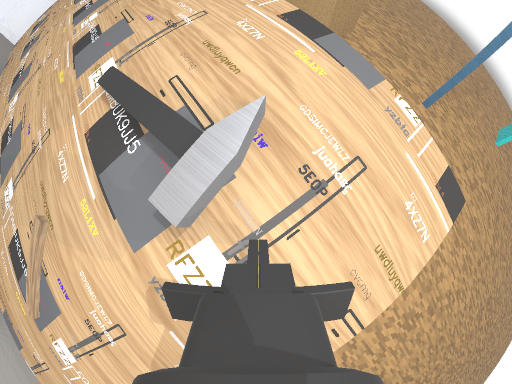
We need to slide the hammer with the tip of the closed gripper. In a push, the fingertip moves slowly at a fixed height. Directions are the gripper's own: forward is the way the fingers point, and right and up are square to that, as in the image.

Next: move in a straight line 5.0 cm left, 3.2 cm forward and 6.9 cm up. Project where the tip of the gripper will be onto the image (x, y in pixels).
[192, 143]

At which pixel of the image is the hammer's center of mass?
[200, 160]

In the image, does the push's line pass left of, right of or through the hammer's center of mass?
Through it

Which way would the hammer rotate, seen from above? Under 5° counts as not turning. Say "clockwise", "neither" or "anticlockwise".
neither

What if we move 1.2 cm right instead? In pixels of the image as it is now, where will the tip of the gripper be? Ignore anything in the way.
[275, 247]
